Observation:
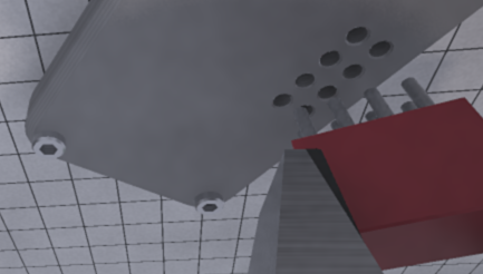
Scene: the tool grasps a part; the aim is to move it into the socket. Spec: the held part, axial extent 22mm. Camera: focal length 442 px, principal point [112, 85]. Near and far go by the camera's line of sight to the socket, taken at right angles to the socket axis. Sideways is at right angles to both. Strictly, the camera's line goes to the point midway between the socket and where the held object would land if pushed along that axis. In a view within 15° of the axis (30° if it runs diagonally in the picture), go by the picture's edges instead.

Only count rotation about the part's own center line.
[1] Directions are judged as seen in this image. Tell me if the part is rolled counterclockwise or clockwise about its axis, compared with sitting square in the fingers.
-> counterclockwise
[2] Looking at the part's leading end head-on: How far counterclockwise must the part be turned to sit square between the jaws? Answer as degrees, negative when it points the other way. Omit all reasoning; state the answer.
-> 22.8
